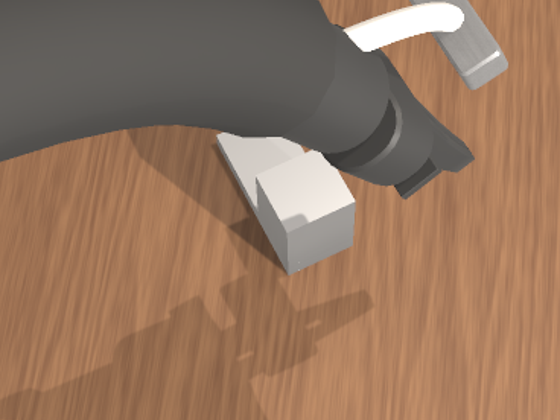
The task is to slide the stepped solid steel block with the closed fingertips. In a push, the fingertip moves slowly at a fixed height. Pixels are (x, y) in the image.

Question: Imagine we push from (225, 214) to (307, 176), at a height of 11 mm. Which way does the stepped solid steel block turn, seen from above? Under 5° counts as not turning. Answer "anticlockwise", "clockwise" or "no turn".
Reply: clockwise
